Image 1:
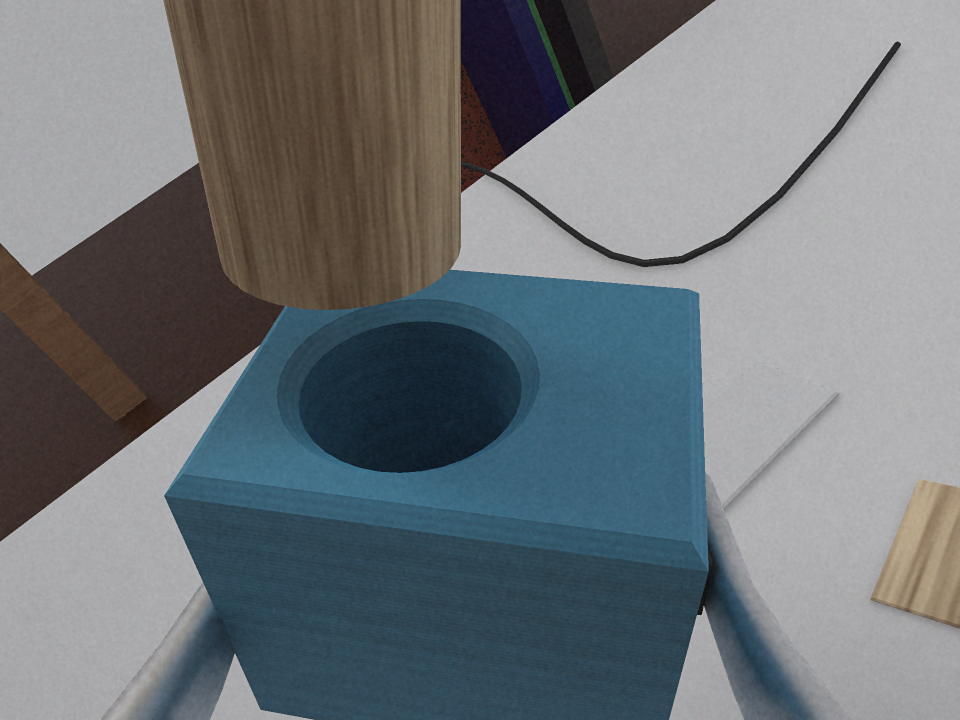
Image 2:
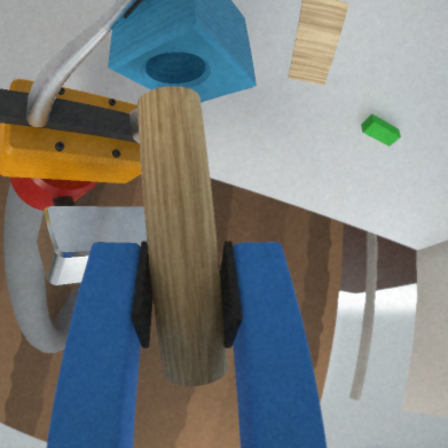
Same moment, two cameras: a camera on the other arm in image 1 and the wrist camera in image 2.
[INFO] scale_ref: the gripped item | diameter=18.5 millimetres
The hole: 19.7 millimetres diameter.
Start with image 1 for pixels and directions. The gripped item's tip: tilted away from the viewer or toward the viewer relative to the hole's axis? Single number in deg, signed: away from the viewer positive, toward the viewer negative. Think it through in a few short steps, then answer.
Tip at [342, 243]
10 mm back along its center line: [329, 118]
If it were straight, that would be at [322, 120]
The difference has a component of 2.2 px away from the viewer
At about 5.72 px/mm, that's 2.2 / 5.72 = 0.4 mm
Its tail end leans asin(0.4 / 10) = 2° that way, so its tip points toward the viewer
Final answer: -2
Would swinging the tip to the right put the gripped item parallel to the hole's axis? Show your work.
Tip at [342, 243]
10 mm back along its center line: [329, 118]
If it were straight, that would be at [322, 120]
The difference has a component of 7.5 px to the right
At about 14.44 px/mm, that's 7.5 / 14.44 = 0.5 mm
Its tail end leans asin(0.5 / 10) = 3° that way, so its tip points to the left
Final answer: Yes
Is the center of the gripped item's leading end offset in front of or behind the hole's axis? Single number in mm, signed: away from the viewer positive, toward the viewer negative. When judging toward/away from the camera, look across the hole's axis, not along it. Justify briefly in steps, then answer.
Image 1: tip at [342, 243], hole at [409, 375]
Image 2: tip at [168, 102], hole at [175, 72]
Let g be the gap along the axis, d the offset away from image 1's camera, and s the offset to the right in image 1
s ≈ -3.8 mm
In image 1 it looks 10.8 mm out along the axis: 0.76 g + 0.66 d + 0.02 s = 10.8
In image 2 it looks 8.7 mm out along the axis: 0.84 g - 0.46 d + 0.29 s = 8.7
Solving: g = 12.7 mm, d = 1.9 mm
Final answer: 1.9
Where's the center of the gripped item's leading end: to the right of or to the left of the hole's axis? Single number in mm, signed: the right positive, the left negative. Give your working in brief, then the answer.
Tip at [342, 243], hole at [409, 375]
Gap along the axis ≈ 12.8 mm
Pushed straight in, it lands at [363, 368]
Its miss has a component of 43.6 px to the left
Scale that way ≈ 11.44 px/mm
Offset = 43.6 / 11.44 = 3.8 mm
Final answer: -3.8
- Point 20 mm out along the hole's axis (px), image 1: [383, 164]
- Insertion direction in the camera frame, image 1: [0.03, 0.76, 0.65]
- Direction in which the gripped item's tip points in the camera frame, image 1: [-0.01, 0.79, 0.61]
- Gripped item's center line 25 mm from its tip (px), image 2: [176, 185]
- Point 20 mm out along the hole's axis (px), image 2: [177, 128]
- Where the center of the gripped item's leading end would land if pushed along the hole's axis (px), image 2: [168, 66]
